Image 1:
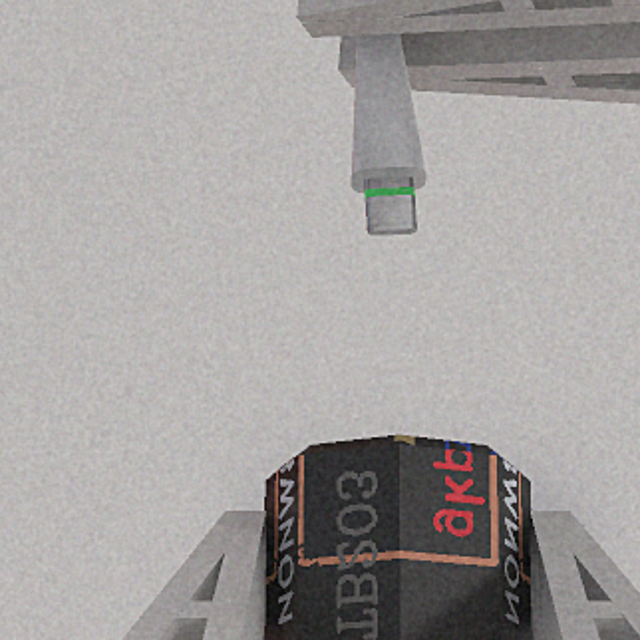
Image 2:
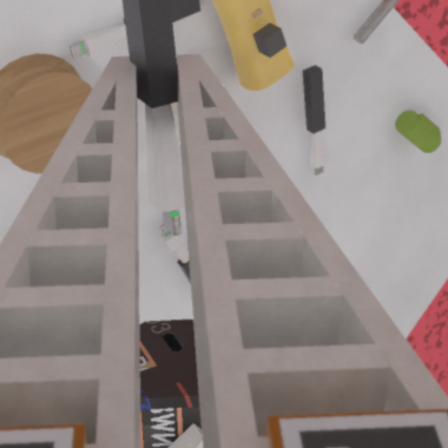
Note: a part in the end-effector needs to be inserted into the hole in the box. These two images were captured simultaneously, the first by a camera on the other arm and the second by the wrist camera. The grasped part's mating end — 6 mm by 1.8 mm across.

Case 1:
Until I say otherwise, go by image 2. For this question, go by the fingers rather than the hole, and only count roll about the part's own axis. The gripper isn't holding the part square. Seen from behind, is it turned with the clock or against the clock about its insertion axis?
It's turned against the clock.
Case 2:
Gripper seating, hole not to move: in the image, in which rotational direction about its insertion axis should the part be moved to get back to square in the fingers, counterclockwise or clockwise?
Clockwise
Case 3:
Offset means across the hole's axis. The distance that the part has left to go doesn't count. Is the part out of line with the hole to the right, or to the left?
right
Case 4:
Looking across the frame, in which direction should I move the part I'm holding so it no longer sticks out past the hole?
To the left.
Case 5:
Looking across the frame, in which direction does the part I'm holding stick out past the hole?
To the right.
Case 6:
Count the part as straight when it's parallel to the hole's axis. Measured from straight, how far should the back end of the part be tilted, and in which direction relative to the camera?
3°, toward the camera
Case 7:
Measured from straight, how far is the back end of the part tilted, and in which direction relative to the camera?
3°, away from the camera
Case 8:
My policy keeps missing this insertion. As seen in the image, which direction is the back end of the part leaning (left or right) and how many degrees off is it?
Left, 4 degrees
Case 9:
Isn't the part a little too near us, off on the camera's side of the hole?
Yes
